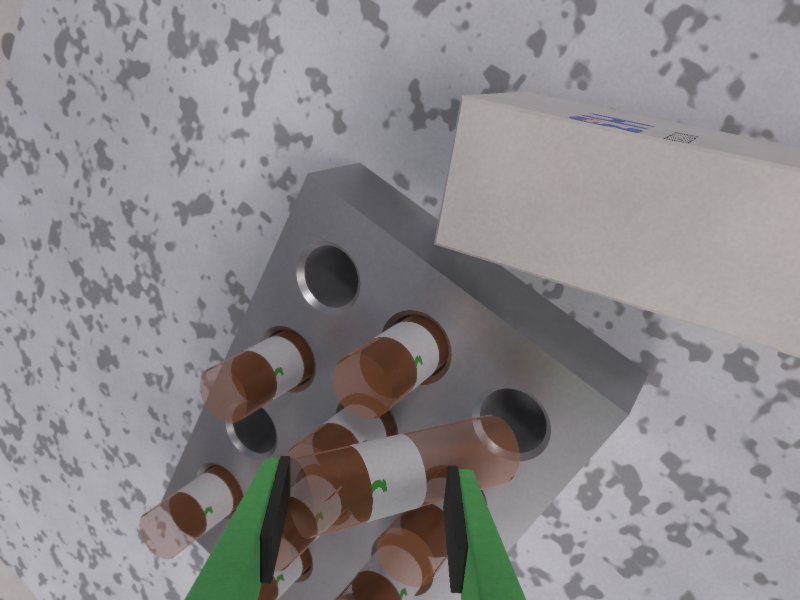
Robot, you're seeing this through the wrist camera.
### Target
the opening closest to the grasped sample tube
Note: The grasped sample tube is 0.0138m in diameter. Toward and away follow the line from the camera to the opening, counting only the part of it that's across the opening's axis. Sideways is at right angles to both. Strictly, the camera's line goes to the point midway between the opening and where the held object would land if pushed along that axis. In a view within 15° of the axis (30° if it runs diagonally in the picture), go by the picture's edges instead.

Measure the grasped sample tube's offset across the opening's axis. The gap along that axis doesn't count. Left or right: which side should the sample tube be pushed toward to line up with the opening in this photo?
left

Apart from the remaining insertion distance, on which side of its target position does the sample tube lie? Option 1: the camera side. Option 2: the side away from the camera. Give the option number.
1

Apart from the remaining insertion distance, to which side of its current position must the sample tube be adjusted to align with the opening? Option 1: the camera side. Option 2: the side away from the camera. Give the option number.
2

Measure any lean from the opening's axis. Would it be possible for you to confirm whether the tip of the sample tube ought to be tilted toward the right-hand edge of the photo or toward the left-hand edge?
It ought to be tilted toward the left-hand edge.

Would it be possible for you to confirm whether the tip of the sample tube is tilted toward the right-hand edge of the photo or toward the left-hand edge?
It is tilted toward the right-hand edge.
